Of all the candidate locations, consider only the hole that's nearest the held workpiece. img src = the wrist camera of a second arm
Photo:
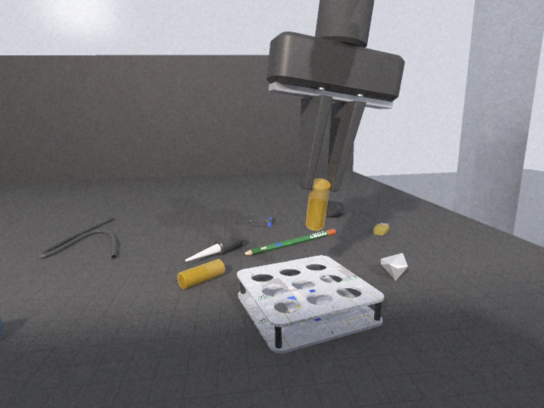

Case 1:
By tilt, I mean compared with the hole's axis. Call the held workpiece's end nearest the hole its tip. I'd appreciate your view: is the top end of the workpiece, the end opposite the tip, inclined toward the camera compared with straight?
Yes
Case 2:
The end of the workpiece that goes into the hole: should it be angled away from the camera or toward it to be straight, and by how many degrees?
Toward the camera, 21.4°
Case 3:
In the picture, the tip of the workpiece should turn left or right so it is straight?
right
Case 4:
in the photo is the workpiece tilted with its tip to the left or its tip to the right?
left
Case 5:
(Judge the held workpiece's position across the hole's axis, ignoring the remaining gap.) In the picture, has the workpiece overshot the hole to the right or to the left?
It has overshot to the left.
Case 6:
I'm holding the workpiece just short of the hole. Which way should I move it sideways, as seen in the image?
Right.
